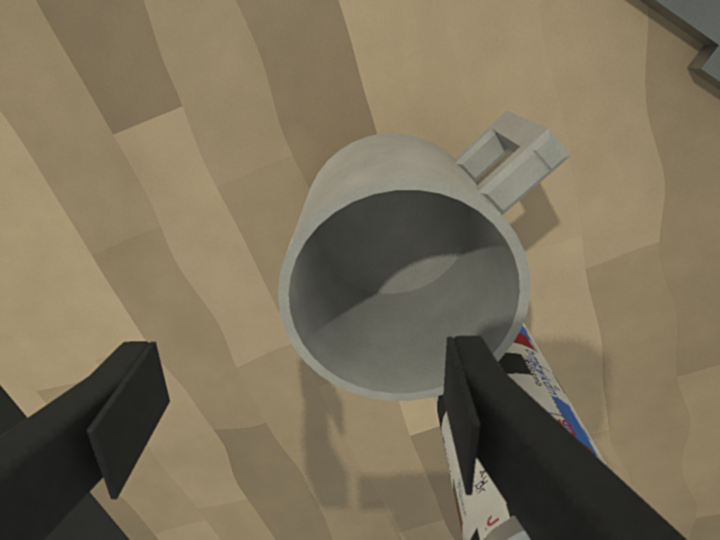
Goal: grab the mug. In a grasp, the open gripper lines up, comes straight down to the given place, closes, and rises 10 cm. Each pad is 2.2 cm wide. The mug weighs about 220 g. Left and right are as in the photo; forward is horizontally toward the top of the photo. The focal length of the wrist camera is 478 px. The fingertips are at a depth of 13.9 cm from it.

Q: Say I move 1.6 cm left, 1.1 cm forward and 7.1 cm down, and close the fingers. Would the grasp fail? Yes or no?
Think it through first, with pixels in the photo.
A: Open fingertips: (185, 246) and (381, 242)
Their height above the table: 3.6 cm
Way in: clear.
The fingers overlap it by 4.6 cm from their tips.
Width at the pads: 0.4 cm
Once gripped, the pads press on it about 10° from head-on.
Weight: about 220 g
Center of mass: (404, 237), 4.3 cm horizontally from the middle of where it's gripped
The pads can hold that.
Answer: No

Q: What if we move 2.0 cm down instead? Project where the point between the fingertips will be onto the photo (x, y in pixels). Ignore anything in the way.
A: (311, 332)

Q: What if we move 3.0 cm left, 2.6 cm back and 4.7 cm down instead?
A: (245, 351)
